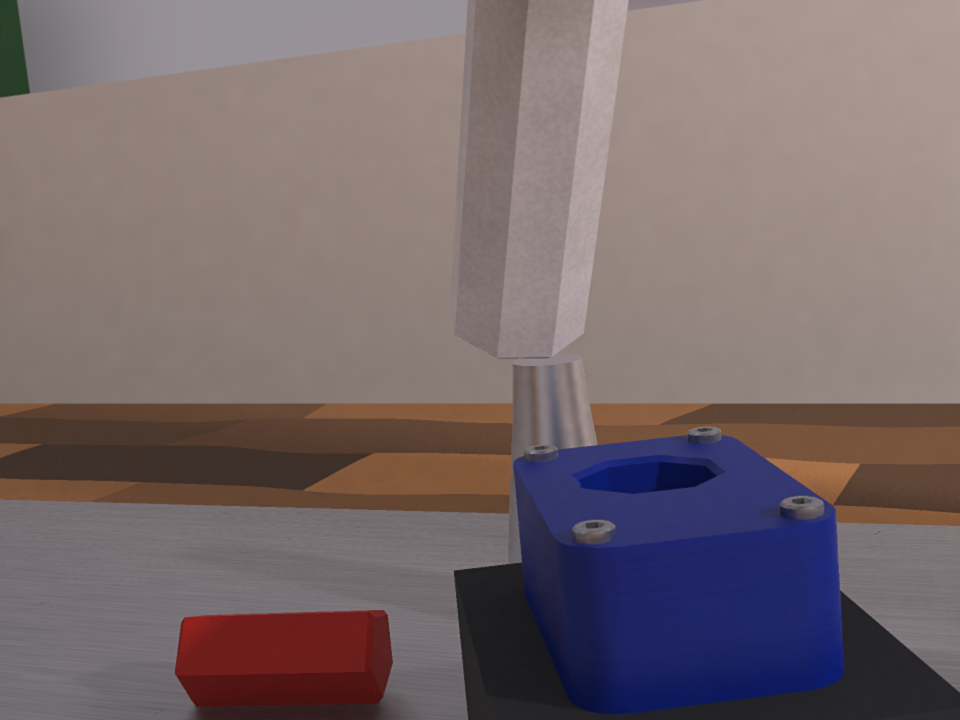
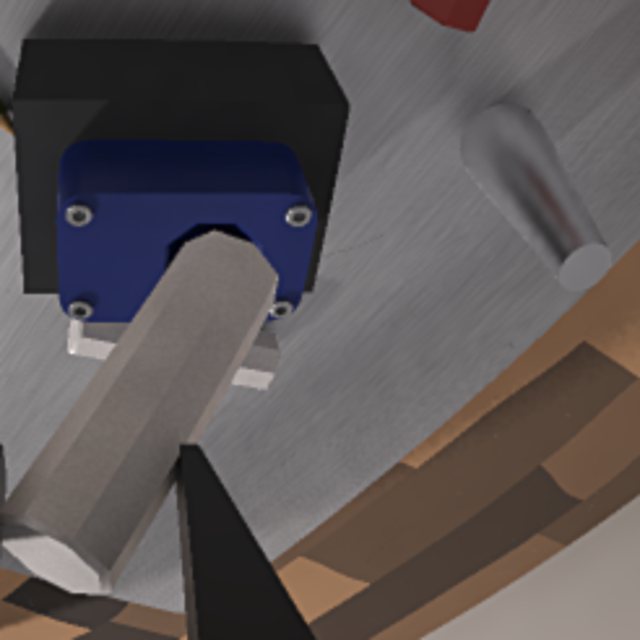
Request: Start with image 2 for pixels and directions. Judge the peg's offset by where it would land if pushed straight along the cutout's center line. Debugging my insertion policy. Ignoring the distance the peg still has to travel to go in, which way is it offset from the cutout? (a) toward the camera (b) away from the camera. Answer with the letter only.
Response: a
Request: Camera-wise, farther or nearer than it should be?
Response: Nearer
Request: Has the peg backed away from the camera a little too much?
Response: No
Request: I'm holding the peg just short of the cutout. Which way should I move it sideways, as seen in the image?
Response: Left.
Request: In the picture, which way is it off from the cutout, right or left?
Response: right
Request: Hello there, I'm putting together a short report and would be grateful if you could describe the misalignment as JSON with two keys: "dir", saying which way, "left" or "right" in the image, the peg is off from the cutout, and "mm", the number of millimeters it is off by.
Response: {"dir": "right", "mm": 4.0}
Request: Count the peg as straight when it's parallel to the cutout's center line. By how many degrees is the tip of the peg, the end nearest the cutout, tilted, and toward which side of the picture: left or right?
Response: 29.7° to the right
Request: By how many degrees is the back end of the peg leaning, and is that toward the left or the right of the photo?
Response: 29.7°, toward the left.
